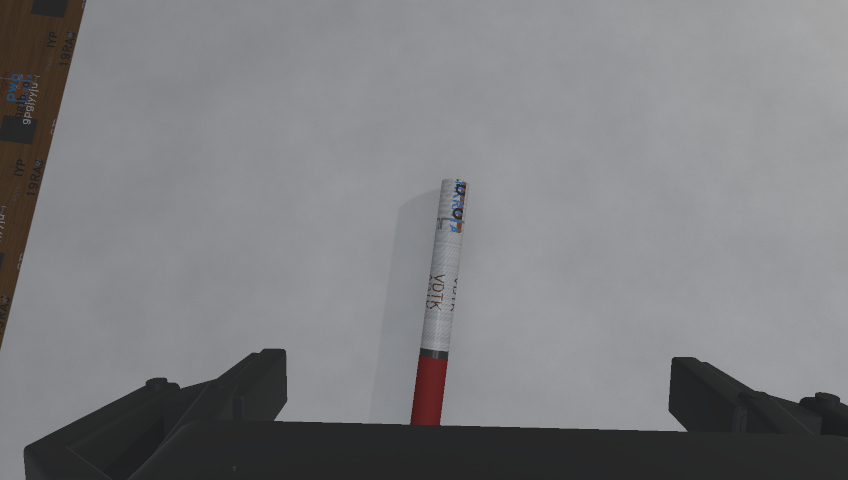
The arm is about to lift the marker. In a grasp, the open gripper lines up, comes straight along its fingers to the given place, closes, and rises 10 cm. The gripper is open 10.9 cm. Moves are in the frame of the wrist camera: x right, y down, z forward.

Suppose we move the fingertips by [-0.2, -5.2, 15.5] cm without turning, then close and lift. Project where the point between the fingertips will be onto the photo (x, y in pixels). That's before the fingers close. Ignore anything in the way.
[446, 219]

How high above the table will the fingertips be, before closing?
0.9 cm

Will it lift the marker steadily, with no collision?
Yes.

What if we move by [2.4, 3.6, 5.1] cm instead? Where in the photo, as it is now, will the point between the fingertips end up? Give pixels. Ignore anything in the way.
[526, 438]

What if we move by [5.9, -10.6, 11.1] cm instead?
[573, 106]
